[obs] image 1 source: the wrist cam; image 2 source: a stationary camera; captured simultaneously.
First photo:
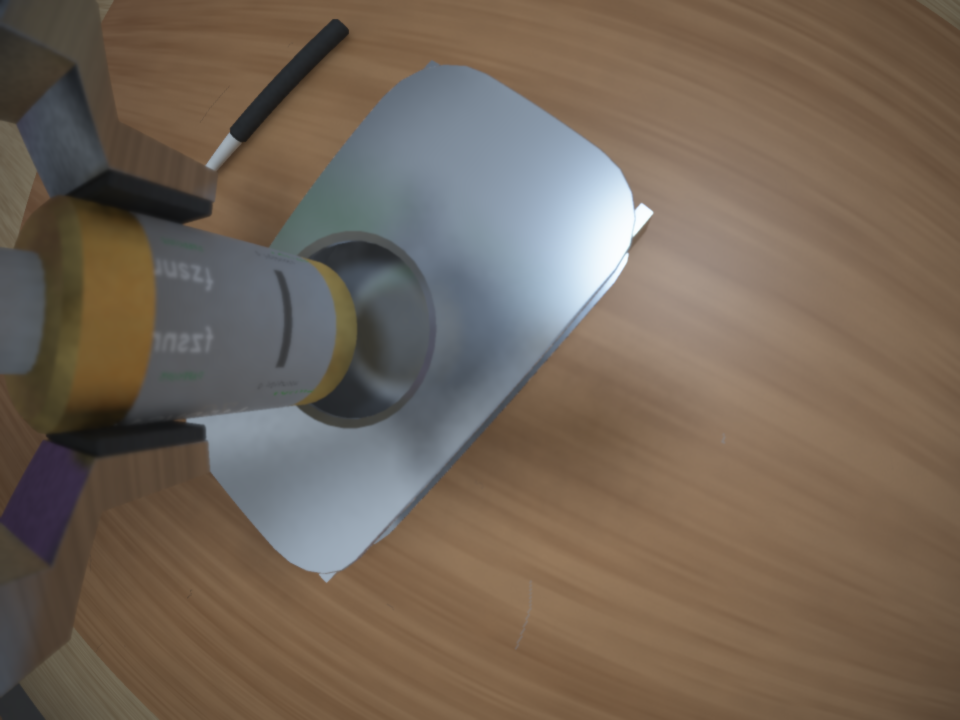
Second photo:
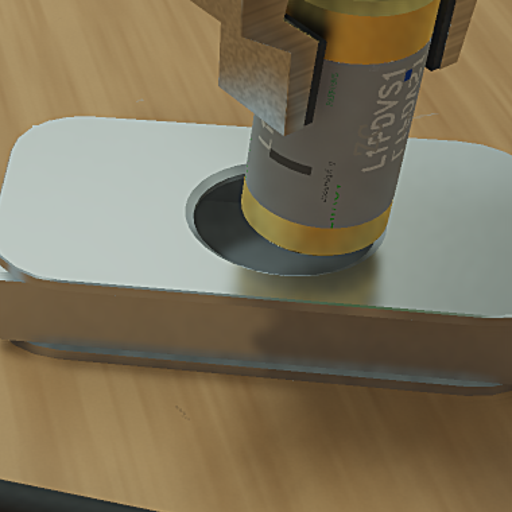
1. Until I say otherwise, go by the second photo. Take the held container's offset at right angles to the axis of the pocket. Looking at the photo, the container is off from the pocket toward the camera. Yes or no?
Yes
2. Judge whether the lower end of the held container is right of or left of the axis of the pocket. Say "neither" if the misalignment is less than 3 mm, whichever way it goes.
right
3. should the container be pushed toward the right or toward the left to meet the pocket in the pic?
toward the left
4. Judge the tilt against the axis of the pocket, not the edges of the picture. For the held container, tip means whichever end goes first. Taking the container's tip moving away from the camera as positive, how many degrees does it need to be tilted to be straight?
-4°
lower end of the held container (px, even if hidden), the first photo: (302, 332)
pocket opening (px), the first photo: (342, 329)
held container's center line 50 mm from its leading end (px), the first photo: (107, 318)
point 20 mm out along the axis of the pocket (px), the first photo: (291, 326)
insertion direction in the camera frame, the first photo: [0.25, -0.03, 0.97]
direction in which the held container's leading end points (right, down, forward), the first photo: [0.31, 0.00, 0.95]
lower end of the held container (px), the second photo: (313, 214)
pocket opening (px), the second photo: (285, 216)
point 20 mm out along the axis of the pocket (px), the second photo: (295, 142)
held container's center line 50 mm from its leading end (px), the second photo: (349, 24)
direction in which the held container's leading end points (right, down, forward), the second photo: [0.02, 0.72, 0.69]
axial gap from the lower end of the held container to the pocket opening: 0.48 cm
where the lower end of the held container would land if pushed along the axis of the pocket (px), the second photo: (310, 232)
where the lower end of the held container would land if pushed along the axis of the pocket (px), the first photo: (314, 332)
